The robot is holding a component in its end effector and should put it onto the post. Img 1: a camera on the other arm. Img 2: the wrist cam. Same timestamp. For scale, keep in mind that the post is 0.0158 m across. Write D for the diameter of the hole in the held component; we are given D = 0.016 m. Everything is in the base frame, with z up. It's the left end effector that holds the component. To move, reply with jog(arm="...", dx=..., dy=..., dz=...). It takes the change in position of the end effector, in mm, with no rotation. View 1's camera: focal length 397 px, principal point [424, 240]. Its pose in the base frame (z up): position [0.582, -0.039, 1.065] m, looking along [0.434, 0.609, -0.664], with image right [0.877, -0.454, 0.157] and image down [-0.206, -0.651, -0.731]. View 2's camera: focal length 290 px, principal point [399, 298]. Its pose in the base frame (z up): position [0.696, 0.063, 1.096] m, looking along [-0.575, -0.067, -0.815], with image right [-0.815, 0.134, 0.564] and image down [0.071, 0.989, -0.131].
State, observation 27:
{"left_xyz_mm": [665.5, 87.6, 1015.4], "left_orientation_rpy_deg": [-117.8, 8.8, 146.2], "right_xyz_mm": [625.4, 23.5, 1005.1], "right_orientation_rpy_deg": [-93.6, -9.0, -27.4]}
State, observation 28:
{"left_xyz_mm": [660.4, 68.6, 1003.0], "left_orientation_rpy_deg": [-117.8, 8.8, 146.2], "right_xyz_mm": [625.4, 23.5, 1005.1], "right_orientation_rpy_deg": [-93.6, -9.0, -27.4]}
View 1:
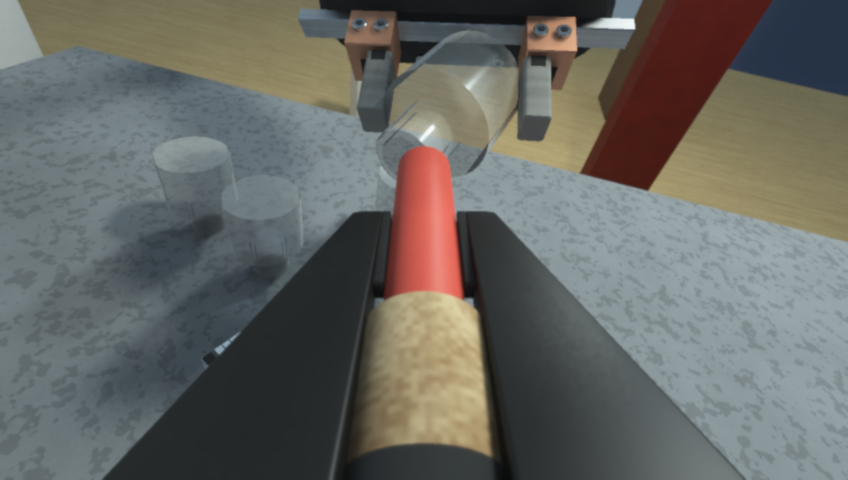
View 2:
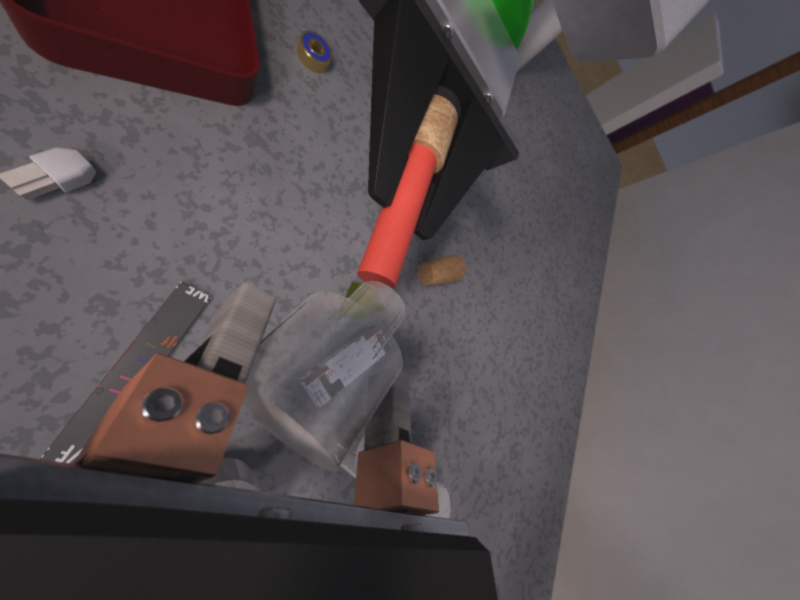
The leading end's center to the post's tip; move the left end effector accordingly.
jog(arm="left", dx=2.5, dy=-8.6, dz=1.4)
